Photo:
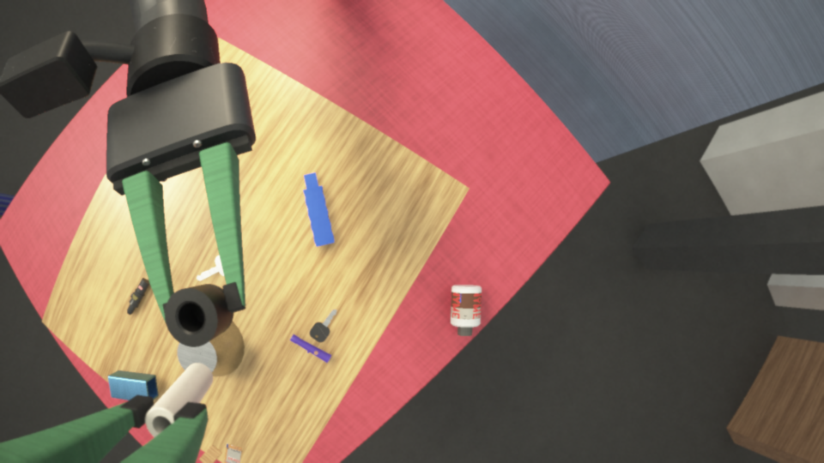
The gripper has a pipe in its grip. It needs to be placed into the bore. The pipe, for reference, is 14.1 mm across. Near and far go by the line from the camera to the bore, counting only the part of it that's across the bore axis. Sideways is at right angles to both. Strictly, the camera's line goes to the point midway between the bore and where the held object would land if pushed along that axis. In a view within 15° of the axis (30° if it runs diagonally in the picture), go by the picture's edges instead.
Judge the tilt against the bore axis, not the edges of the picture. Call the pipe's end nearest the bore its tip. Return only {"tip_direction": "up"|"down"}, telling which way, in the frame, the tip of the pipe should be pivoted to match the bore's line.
{"tip_direction": "down"}

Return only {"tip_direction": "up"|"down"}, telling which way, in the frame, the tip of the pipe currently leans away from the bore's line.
{"tip_direction": "up"}

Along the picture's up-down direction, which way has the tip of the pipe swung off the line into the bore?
Upward

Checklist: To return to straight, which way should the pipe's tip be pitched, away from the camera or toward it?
The tip should be pitched 4° toward the camera.

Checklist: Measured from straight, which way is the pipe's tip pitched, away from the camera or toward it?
The tip is pitched 4° away from the camera.

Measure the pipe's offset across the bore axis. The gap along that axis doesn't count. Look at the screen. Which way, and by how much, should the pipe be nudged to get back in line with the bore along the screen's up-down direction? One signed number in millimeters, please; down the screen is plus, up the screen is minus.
-26.3 mm

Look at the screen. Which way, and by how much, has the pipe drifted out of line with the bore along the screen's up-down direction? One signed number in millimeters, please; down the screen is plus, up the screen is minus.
+26.3 mm
